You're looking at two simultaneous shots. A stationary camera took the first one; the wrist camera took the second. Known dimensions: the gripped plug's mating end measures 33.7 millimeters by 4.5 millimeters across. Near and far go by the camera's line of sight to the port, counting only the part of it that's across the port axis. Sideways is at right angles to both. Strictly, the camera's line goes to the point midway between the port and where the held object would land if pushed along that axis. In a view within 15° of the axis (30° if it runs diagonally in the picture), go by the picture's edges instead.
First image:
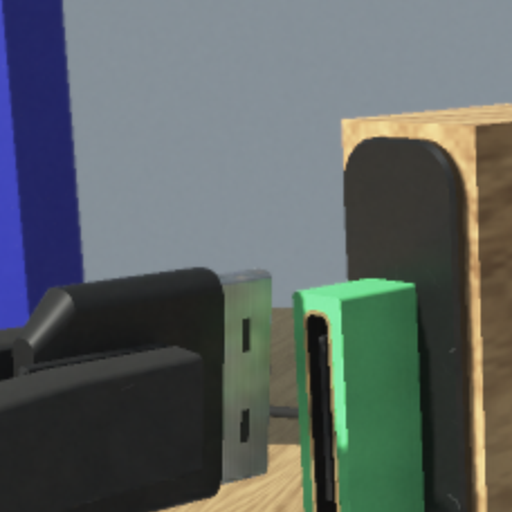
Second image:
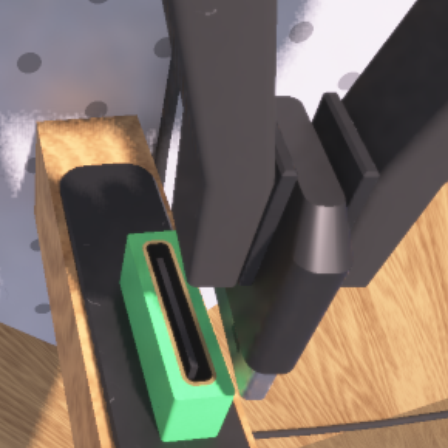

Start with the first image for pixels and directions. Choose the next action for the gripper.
Turn the gripped plug 6 degrees counterclockwise, as seen from its back end. Move the gripped plug 10 mm down in the image and 5 mm closer to the camera. Then slide it straight in.
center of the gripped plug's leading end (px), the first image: [262, 372]
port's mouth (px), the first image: [322, 420]
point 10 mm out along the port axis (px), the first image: [273, 433]
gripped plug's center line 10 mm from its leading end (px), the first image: [211, 382]
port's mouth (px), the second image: [176, 306]
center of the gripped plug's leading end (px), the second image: [232, 319]
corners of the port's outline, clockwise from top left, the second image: [144, 244], [167, 242], [214, 380], [187, 383]
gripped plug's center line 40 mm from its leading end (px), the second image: [296, 162]
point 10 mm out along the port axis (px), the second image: [185, 275]
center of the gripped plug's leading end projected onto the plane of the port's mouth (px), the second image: [226, 335]
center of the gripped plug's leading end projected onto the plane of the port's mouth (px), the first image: [288, 366]
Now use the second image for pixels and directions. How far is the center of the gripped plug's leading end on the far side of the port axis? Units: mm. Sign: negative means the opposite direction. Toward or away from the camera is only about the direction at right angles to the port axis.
-3
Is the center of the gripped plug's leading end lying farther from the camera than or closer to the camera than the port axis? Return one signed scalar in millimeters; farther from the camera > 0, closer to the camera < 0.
-3
